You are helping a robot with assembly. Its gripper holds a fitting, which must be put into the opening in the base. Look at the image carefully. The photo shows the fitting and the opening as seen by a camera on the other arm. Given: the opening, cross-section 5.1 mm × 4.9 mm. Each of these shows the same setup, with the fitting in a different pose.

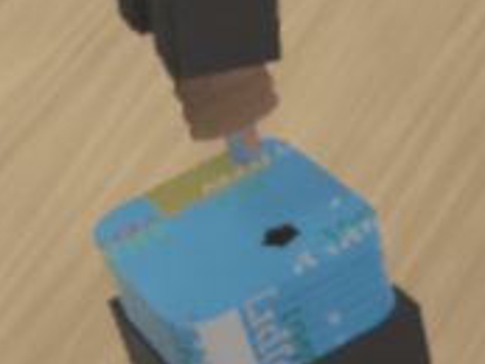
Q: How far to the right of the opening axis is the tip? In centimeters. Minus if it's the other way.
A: -0.10
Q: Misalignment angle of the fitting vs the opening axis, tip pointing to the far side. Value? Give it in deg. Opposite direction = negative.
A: -2
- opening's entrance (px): [280, 235]
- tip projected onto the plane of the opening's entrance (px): [269, 226]
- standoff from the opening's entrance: 1.05 cm

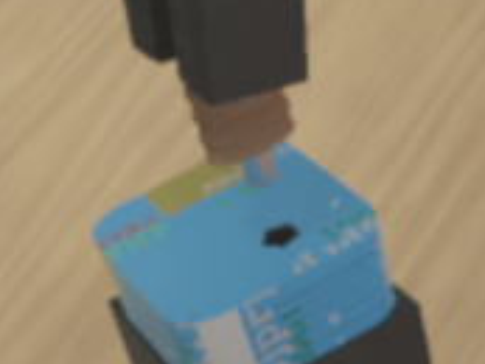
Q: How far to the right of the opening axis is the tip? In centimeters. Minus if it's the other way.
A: 0.00
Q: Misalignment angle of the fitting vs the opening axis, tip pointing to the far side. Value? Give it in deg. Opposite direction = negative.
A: 0
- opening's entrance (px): [280, 235]
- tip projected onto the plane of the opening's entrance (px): [280, 235]
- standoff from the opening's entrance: 0.85 cm

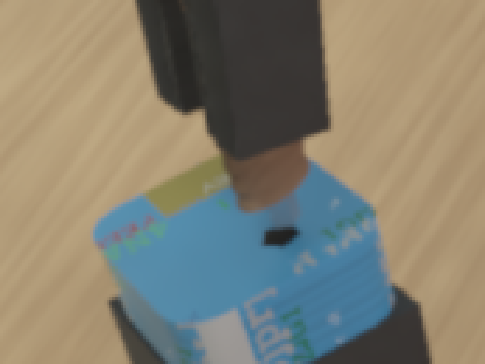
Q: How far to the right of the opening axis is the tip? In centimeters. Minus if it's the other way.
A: 0.14
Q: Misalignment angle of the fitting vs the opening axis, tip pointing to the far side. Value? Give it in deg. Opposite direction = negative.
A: 1
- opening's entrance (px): [280, 235]
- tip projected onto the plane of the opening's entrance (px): [289, 231]
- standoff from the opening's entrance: 0.18 cm

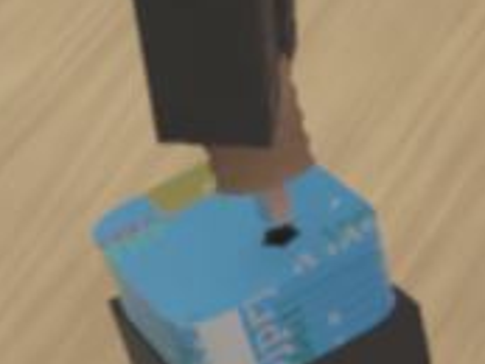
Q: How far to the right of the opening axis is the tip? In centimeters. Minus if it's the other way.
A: 0.04
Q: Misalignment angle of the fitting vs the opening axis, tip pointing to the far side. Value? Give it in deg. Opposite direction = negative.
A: -3
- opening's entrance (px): [280, 235]
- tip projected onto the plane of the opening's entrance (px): [295, 273]
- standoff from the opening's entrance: 0.87 cm

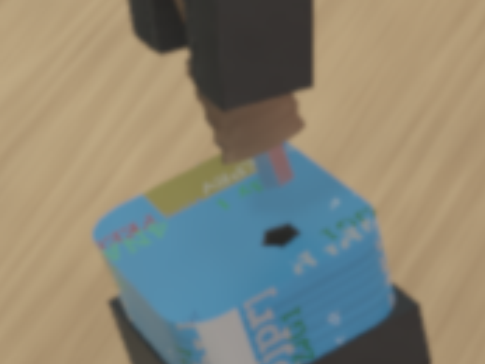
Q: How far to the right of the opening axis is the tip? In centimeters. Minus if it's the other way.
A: 0.19
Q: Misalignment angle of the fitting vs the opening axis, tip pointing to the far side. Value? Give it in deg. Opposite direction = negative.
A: -12
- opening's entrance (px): [280, 235]
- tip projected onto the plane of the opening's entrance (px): [288, 213]
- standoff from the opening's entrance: 0.49 cm
